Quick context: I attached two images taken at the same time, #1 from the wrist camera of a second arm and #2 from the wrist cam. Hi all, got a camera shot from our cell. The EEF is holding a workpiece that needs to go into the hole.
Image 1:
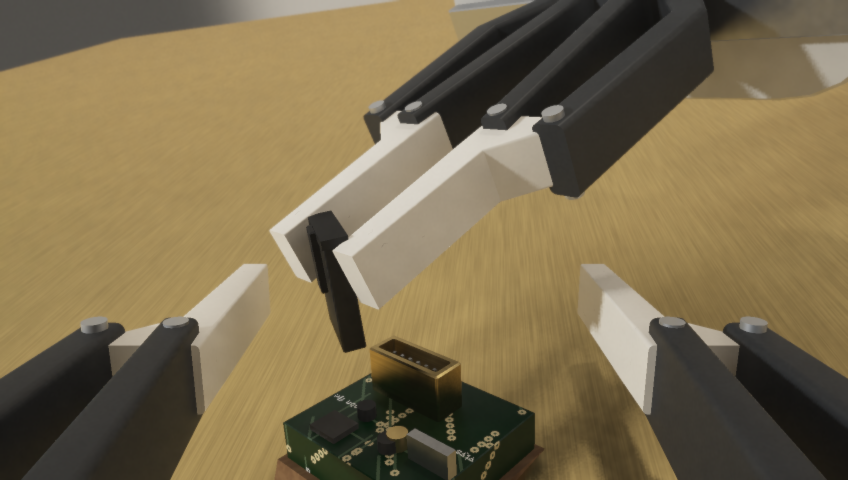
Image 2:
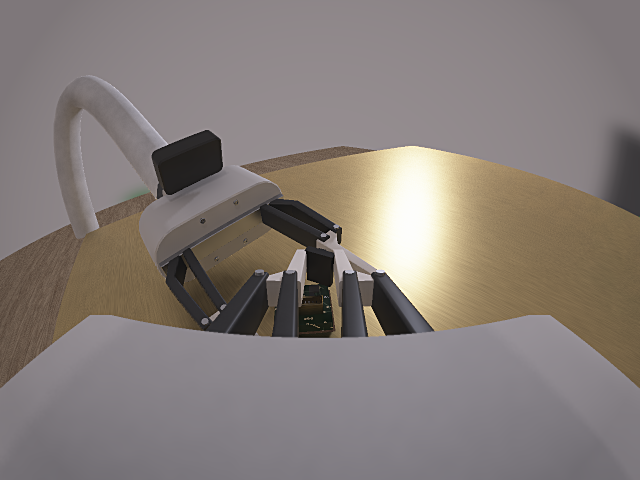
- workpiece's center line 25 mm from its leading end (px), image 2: (320, 252)
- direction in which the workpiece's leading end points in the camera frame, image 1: [0.13, 0.93, 0.34]
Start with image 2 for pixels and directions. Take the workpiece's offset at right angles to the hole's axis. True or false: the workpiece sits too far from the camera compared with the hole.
True
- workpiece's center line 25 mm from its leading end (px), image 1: (326, 227)
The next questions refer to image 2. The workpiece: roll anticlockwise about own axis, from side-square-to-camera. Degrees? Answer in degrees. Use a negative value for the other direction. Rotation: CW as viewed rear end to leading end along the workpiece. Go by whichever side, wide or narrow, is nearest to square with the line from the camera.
-25.3
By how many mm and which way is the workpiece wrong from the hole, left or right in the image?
10 mm right
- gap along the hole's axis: 7 mm
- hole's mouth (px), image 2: (307, 300)
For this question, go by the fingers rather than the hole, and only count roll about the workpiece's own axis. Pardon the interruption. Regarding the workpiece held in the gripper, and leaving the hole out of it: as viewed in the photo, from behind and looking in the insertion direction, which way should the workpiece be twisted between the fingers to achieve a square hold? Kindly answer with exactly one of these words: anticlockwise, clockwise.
anticlockwise
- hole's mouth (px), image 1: (413, 354)
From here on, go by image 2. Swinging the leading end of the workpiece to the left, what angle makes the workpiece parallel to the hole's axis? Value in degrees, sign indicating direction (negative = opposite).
-2.8
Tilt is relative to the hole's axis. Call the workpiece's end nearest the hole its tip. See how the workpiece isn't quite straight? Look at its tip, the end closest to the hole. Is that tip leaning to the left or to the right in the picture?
Left
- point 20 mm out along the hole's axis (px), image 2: (304, 280)
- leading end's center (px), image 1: (347, 332)
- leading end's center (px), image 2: (319, 281)
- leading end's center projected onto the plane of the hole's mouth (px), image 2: (320, 288)
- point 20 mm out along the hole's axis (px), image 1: (408, 272)
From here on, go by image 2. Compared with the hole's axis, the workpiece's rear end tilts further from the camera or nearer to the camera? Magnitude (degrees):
further, 4.2 degrees
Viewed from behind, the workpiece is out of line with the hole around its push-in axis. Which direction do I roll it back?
Counterclockwise
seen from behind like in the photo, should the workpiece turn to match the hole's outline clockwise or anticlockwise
anticlockwise
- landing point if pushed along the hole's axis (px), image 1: (349, 359)
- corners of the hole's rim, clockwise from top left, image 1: (377, 346), (393, 338), (452, 362), (436, 372)
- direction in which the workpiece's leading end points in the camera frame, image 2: [0.00, 0.85, 0.53]
